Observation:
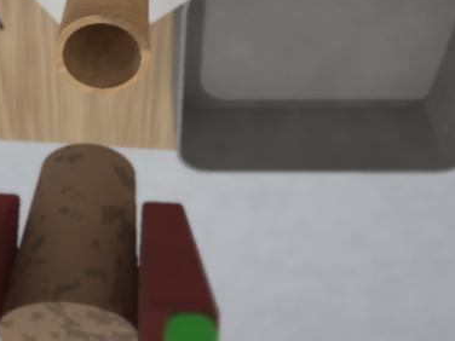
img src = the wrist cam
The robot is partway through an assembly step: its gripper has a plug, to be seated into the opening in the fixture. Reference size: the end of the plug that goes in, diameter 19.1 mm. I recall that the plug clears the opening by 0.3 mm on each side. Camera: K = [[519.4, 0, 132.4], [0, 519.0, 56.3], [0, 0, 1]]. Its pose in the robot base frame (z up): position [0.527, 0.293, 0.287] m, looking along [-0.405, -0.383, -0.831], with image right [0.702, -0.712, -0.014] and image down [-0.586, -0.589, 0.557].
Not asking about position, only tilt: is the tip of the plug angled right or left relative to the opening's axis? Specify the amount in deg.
right, 1 degree

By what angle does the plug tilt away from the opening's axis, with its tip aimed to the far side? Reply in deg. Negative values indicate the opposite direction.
-5

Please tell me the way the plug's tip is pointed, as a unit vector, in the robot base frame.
[0.07, 0.04, -1.00]

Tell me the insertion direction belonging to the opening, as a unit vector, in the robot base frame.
[0.00, 0.00, -1.00]

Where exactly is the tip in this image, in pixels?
x=88, y=175

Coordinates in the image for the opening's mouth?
x=101, y=57

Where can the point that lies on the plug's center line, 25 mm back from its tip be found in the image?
x=71, y=310

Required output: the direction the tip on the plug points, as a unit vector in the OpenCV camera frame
[0.03, -0.62, 0.78]

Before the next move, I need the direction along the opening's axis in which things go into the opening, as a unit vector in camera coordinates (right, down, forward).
[0.01, -0.56, 0.83]

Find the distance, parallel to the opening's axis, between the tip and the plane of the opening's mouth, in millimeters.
39.5 mm

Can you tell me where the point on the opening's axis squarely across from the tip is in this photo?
x=88, y=175

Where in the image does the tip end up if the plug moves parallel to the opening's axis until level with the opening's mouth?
x=101, y=57

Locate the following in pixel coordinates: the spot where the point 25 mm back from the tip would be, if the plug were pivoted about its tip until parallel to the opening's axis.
x=73, y=303
